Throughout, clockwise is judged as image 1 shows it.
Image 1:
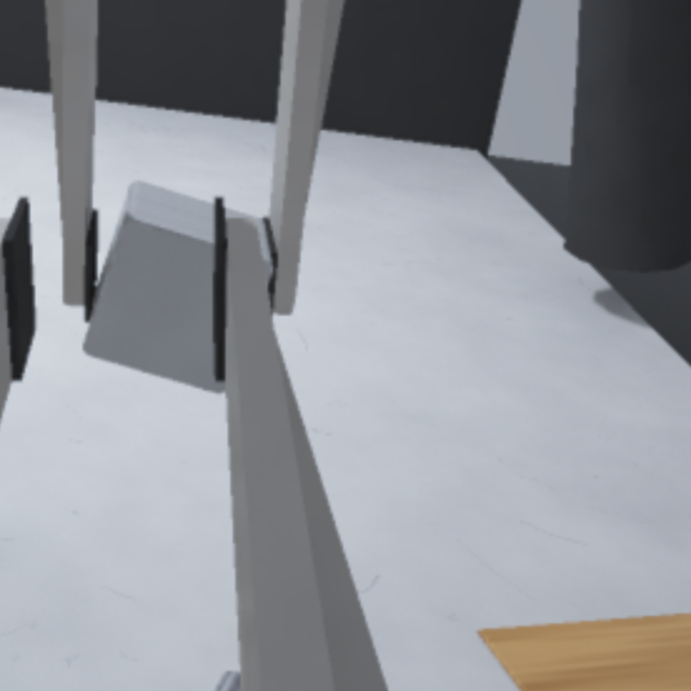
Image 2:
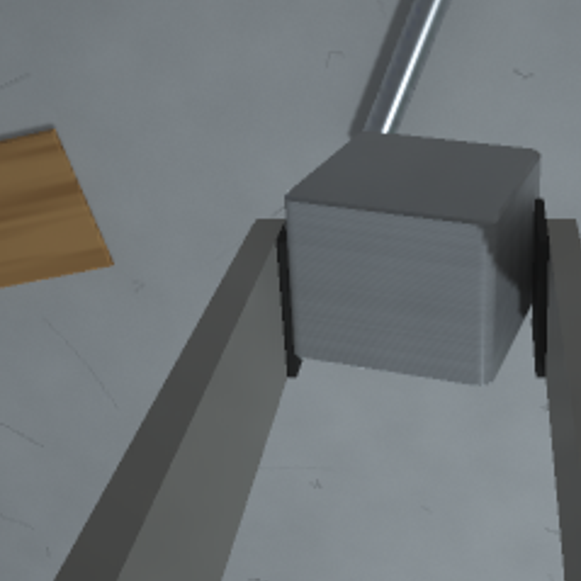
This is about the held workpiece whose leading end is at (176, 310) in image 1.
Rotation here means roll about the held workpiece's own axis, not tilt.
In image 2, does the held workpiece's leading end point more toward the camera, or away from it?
toward

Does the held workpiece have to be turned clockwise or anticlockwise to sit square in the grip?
anticlockwise

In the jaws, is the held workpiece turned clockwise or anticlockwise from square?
clockwise

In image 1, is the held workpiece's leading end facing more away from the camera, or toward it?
toward
